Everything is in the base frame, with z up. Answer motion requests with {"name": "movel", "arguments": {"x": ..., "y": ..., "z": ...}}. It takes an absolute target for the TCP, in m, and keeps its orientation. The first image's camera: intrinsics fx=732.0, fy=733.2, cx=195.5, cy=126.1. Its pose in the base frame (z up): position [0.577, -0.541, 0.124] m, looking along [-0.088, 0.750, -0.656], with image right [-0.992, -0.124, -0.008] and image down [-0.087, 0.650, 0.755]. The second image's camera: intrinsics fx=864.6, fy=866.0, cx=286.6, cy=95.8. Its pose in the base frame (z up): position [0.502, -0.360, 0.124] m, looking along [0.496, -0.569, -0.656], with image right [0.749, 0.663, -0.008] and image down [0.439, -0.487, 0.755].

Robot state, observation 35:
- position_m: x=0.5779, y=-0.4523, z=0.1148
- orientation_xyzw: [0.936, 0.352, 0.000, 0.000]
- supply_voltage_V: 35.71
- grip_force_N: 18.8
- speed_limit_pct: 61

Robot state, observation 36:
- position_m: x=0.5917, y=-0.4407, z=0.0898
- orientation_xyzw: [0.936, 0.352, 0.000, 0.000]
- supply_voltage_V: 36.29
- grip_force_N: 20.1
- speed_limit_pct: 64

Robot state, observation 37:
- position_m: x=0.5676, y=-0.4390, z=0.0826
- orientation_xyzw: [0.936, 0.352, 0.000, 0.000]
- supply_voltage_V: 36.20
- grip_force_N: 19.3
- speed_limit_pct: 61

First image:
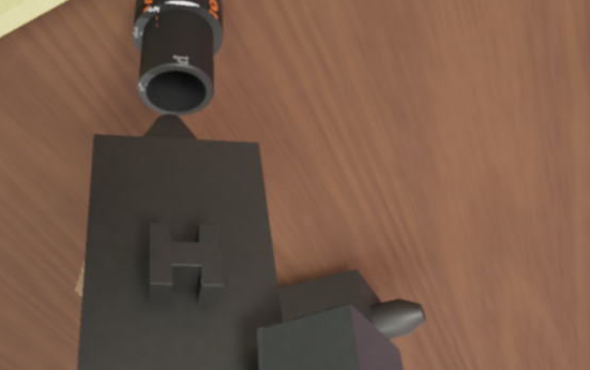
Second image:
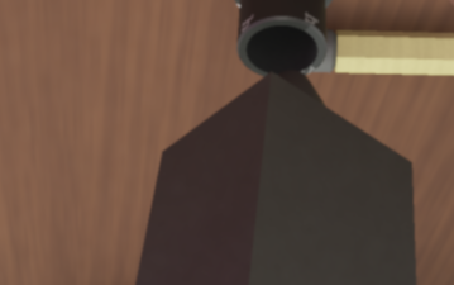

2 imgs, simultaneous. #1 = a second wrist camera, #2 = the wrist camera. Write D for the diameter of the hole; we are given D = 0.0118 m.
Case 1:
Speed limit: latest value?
61%

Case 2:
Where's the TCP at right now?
x=0.5676, y=-0.4390, z=0.0826

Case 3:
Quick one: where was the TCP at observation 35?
x=0.5779, y=-0.4523, z=0.1148

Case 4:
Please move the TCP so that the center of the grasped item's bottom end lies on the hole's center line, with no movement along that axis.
{"name": "movel", "arguments": {"x": 0.5665, "y": -0.4404, "z": 0.0826}}
